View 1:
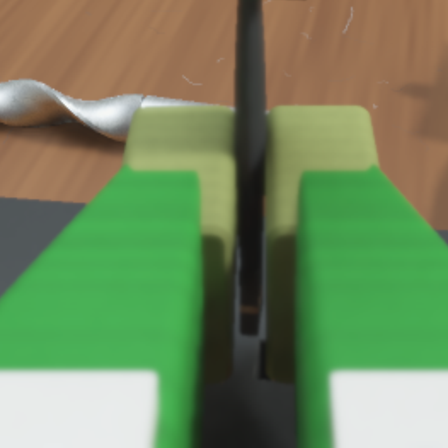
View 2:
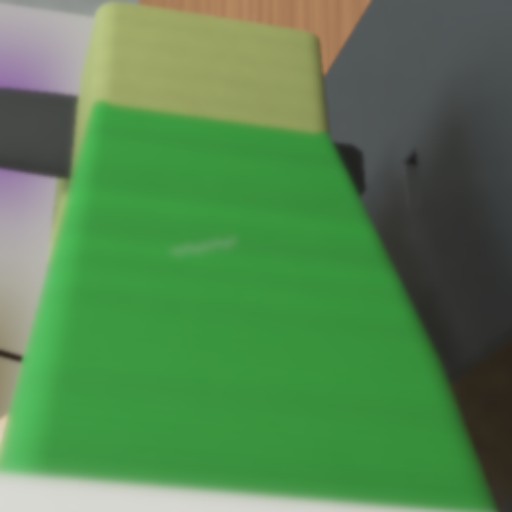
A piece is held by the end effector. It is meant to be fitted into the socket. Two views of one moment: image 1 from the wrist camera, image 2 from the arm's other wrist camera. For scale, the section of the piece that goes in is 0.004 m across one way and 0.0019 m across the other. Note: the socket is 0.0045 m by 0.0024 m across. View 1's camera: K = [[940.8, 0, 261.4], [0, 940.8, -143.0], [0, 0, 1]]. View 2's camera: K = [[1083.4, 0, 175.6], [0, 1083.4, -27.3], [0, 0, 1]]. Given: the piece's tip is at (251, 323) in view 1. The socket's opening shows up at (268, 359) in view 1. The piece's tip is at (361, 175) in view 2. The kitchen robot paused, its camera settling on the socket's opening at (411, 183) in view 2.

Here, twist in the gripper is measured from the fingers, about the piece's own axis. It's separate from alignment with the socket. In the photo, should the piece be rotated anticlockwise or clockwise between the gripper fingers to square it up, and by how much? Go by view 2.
It should be rotated 6.3° anticlockwise between the fingers.

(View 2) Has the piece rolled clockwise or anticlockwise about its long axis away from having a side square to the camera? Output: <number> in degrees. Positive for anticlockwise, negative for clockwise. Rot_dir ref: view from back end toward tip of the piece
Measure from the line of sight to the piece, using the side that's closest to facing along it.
+28.6

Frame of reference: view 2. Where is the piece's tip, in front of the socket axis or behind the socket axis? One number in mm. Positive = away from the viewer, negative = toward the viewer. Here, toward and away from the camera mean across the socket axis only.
+2.1

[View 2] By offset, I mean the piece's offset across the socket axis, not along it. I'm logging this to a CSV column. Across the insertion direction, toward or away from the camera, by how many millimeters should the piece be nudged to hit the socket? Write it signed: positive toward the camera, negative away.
2.1

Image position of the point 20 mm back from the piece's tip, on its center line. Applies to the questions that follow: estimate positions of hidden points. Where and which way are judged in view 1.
(250, 153)

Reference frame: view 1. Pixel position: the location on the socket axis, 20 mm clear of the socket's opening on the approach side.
(269, 192)

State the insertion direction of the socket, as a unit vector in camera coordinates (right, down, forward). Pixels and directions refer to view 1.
[0.00, 0.94, 0.33]

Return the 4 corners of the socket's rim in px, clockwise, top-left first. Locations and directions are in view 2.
(414, 149), (421, 204), (408, 217), (403, 163)

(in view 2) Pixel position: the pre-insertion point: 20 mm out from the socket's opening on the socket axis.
(153, 148)

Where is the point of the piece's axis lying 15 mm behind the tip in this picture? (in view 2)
(171, 149)

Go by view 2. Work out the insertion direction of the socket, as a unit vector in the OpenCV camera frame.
[0.98, 0.16, 0.15]

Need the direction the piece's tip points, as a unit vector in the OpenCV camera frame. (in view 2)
[0.98, 0.16, 0.15]

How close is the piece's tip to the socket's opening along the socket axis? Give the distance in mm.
3.3 mm

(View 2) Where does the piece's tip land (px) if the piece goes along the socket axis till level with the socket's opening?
(401, 180)

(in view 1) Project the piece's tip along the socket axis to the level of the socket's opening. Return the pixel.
(251, 349)
